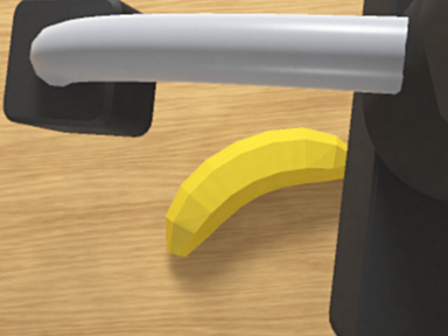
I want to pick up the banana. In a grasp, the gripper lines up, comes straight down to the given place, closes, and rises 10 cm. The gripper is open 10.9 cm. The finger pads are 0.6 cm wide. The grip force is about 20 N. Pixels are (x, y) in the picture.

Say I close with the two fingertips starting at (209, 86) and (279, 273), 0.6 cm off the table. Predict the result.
It's held firmly, and lifts cleanly.
